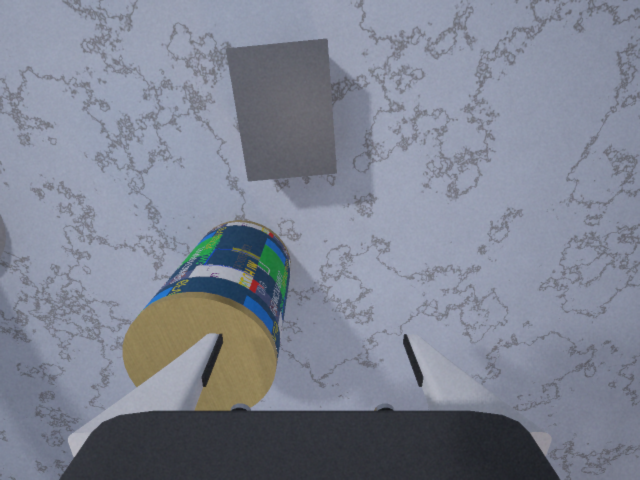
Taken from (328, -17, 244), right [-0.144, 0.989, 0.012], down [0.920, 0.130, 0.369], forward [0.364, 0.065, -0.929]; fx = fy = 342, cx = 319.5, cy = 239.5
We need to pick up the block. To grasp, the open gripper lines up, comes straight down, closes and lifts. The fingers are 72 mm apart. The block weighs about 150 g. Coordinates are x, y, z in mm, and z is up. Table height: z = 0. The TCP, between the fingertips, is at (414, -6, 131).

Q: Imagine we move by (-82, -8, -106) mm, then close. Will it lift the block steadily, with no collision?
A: No
